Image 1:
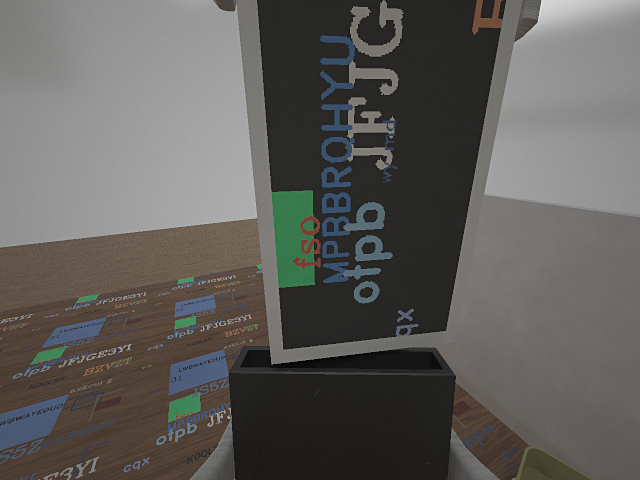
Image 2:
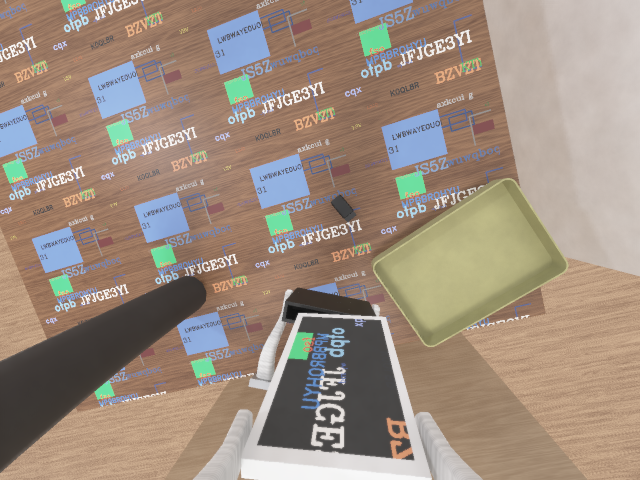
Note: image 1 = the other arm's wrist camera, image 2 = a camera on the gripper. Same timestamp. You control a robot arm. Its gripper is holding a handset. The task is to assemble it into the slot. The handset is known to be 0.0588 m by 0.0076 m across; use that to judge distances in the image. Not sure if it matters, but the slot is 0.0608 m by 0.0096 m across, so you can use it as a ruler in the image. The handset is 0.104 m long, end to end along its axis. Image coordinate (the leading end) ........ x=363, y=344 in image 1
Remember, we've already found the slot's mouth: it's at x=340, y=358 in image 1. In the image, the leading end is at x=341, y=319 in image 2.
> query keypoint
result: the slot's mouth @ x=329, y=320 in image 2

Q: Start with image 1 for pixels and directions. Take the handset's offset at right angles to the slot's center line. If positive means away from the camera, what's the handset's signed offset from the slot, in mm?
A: +3.7 mm
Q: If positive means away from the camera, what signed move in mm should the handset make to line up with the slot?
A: -3.7 mm
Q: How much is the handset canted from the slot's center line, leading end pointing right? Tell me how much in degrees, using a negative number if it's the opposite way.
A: -1
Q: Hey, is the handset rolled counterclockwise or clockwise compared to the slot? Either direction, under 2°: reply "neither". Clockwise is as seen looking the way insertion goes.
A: counterclockwise
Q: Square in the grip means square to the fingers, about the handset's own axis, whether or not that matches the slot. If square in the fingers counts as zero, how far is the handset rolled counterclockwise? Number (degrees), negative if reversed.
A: 1
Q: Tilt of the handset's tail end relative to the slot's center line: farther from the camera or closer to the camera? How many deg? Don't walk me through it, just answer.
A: closer, 11°
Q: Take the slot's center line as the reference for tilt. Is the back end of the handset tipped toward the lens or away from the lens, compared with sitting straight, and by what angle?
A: Toward the lens, 11°
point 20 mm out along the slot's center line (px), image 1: x=340, y=298
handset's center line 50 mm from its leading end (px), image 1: x=371, y=190
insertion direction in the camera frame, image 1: [0.00, 0.99, 0.16]
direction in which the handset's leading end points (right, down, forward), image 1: [0.01, 0.94, 0.35]
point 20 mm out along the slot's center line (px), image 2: x=328, y=329
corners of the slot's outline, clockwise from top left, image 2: x=288, y=305, x=374, y=322, x=371, y=336, x=285, y=318
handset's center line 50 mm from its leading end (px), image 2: x=338, y=366
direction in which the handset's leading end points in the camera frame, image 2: [0.10, -0.19, 0.98]
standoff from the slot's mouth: 3.1 mm
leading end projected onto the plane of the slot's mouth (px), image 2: x=341, y=318
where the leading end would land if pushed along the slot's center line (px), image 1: x=363, y=353
